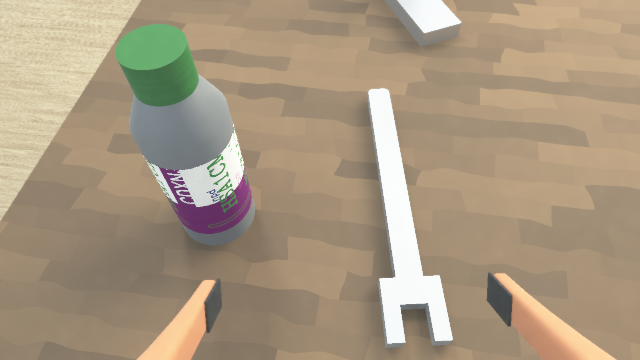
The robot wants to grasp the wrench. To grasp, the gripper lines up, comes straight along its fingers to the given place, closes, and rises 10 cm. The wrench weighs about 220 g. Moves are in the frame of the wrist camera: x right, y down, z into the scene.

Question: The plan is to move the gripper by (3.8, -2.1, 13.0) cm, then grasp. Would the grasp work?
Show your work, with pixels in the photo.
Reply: Open fingertips: (331, 205) and (470, 201)
Their height above the table: 1.1 cm
Way in: clear.
The fingers overlap it by 0.2 cm from their tips.
Width at the pads: 1.4 cm
Once gripped, the pads press on it head-on.
Weight: about 220 g
Center of mass: (396, 207)
The pads can hold that.
Answer: Yes

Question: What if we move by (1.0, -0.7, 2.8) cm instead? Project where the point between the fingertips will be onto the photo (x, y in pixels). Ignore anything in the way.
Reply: (375, 252)

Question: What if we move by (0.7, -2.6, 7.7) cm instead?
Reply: (356, 198)

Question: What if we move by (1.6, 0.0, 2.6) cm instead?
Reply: (390, 272)

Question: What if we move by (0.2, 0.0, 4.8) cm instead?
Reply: (349, 261)

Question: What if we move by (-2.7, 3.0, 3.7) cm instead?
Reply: (280, 342)

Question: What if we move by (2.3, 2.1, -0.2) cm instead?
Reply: (428, 356)

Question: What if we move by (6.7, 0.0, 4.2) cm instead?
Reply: (508, 264)
